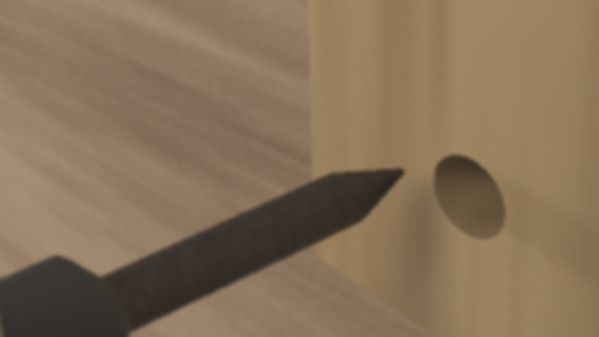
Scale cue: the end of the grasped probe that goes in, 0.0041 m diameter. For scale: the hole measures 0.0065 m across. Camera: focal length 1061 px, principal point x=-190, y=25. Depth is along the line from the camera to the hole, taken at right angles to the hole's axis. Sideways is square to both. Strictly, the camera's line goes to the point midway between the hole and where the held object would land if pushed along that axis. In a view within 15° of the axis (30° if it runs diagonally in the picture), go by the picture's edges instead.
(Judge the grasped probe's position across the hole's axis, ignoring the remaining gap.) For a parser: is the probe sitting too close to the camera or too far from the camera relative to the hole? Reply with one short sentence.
It is too far from the camera.
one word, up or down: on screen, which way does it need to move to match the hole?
down
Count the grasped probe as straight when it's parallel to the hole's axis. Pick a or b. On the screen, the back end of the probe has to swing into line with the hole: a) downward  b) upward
b
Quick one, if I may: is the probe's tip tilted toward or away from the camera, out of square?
Away
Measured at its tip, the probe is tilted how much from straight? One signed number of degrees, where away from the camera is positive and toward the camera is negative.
+8°
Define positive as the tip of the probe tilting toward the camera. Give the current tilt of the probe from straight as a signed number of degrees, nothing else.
-8
